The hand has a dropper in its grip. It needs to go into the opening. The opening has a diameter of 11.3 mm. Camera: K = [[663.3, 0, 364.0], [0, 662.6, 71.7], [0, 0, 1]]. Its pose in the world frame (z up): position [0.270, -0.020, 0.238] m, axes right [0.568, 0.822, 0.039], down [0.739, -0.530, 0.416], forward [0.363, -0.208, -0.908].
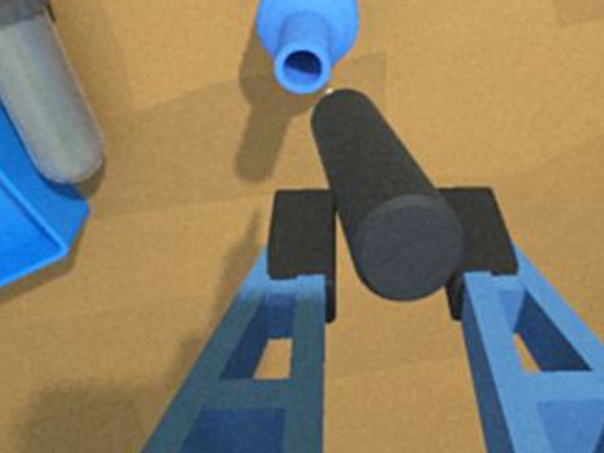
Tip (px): (330,92)
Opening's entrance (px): (302,68)
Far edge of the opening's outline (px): (301,86)
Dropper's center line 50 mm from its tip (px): (361,155)
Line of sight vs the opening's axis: 24°
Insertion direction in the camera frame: [-0.04, -0.42, 0.91]
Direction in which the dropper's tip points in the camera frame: [-0.17, -0.20, 0.97]
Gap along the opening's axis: 19.1 mm
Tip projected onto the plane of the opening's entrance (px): (330,62)
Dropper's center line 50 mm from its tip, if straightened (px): (327,212)

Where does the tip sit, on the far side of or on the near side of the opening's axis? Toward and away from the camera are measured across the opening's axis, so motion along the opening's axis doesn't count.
Near side

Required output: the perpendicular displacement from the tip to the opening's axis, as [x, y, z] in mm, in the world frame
[-3.2, -7.4, 0.0]

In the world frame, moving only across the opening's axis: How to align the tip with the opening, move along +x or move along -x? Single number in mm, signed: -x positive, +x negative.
+3.2

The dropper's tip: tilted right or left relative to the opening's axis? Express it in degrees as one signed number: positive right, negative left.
-6

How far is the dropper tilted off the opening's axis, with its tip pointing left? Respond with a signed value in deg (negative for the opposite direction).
+6

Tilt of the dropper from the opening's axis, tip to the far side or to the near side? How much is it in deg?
Far side, 14°

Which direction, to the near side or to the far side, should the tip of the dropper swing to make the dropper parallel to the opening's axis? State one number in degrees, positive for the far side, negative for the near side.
-14

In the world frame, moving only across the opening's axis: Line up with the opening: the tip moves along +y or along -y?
-y

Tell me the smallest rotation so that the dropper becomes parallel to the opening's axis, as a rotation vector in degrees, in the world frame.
[13, 6, 0]
